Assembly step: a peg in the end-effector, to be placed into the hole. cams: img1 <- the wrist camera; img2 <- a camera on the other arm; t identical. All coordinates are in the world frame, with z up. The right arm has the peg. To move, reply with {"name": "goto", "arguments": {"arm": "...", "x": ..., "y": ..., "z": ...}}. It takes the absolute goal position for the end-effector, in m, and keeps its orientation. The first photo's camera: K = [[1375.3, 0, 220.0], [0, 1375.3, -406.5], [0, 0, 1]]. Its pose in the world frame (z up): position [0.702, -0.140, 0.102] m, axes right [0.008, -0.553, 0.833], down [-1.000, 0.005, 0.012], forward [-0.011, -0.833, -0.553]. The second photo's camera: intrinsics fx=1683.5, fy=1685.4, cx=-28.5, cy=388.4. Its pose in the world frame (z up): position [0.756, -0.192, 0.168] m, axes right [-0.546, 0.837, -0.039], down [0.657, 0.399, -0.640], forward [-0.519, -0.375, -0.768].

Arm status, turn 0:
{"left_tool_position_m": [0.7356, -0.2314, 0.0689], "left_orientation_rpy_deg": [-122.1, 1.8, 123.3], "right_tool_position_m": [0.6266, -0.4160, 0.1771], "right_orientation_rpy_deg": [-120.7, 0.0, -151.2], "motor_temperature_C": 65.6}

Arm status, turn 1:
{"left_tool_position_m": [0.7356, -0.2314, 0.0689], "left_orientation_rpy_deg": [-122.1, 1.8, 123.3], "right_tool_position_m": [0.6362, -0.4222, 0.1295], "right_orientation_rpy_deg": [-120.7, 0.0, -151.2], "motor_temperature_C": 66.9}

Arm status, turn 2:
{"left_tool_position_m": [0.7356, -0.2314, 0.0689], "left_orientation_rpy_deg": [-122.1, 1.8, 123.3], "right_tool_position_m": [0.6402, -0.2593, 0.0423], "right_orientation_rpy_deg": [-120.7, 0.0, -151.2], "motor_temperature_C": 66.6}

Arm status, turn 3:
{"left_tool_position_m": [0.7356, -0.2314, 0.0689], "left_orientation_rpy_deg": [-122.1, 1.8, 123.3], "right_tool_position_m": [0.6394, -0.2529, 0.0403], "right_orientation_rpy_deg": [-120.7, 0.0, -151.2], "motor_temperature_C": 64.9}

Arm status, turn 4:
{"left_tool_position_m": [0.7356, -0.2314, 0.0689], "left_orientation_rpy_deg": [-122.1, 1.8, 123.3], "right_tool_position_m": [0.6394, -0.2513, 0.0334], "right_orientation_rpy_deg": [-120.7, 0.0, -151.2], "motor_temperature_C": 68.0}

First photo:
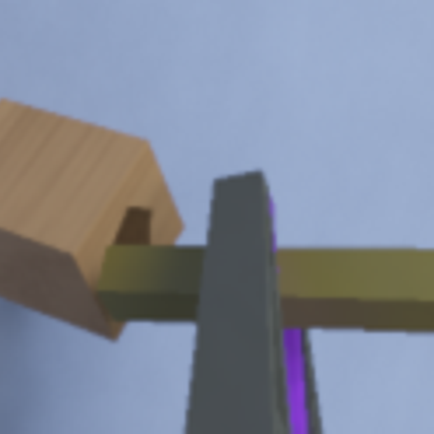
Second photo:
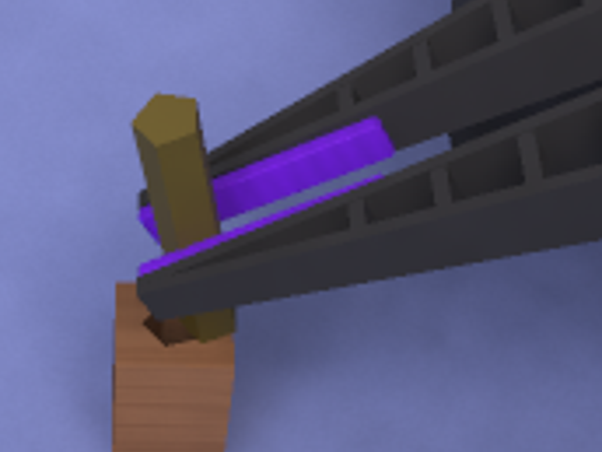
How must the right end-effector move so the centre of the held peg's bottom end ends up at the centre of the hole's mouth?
{"name": "goto", "arguments": {"arm": "right", "x": 0.6416, "y": -0.2549, "z": 0.0325}}
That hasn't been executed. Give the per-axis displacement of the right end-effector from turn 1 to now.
[0.0032, 0.1709, -0.0961]
